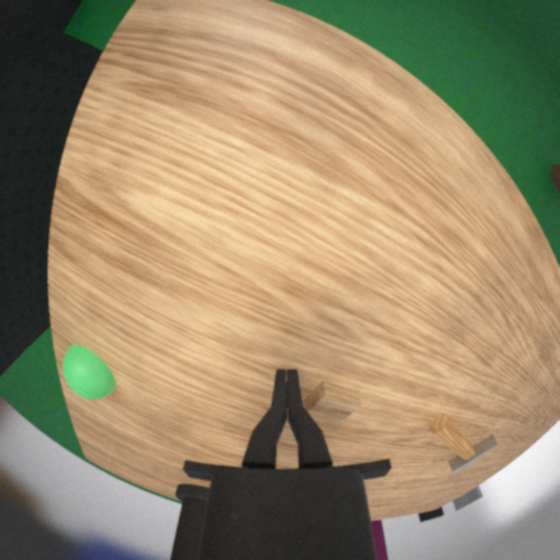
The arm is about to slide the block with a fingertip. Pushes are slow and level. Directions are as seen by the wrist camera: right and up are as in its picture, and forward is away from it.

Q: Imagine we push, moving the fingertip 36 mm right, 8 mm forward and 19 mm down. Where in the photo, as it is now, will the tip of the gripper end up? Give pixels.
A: [340, 397]

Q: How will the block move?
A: It slides, and turns clockwise by about 40° (seen from above).
